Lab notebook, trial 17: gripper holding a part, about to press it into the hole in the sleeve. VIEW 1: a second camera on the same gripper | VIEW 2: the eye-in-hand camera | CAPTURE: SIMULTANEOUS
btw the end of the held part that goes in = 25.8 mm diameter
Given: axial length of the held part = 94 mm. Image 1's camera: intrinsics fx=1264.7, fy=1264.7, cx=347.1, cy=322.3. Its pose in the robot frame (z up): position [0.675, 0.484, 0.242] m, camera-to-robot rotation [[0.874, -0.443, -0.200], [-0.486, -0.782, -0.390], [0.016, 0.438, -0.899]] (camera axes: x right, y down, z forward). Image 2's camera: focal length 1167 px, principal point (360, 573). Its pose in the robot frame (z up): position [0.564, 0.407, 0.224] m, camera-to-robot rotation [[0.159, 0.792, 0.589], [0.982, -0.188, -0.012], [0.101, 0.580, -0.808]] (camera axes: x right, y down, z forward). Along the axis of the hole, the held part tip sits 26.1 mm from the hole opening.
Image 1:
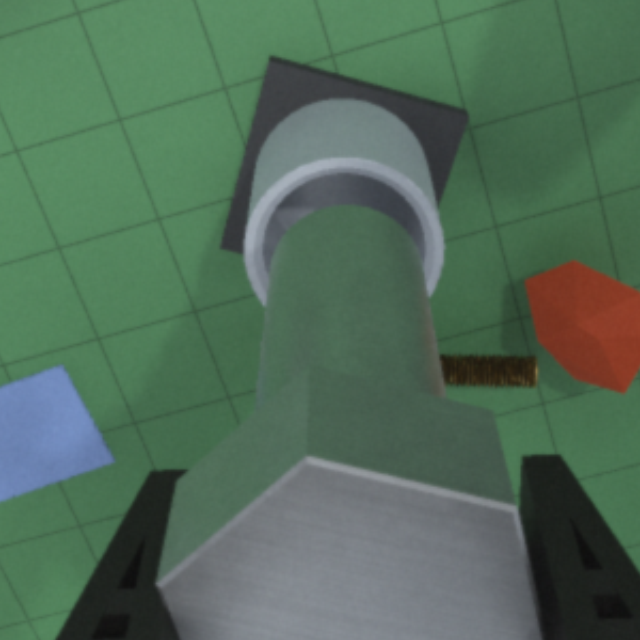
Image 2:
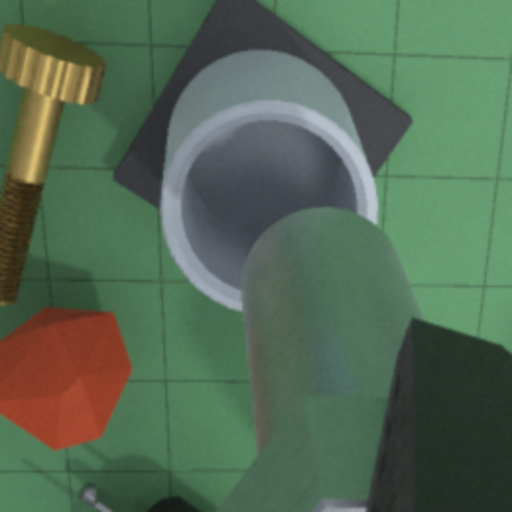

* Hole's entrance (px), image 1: (344, 253)
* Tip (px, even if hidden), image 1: (346, 273)
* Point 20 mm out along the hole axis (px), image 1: (345, 298)
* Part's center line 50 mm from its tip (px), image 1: (351, 417)
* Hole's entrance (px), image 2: (270, 214)
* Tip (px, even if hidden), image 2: (321, 283)
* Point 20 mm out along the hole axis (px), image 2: (275, 255)
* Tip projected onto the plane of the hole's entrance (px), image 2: (310, 227)
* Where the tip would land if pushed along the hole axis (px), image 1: (344, 217)

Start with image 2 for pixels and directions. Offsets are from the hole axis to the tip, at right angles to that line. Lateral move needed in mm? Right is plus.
-6.7 mm

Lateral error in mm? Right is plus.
6.7 mm

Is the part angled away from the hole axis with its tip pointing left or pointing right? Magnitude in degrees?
Left, 1 deg

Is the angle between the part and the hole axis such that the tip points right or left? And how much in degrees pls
Left, 1 deg

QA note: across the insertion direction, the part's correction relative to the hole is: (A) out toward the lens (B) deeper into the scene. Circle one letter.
A

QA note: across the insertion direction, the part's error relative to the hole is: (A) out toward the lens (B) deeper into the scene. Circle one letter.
B

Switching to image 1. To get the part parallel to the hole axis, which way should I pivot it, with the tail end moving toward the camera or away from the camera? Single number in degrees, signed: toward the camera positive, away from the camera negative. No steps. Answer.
-1

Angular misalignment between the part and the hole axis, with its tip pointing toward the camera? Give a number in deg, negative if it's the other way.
-1
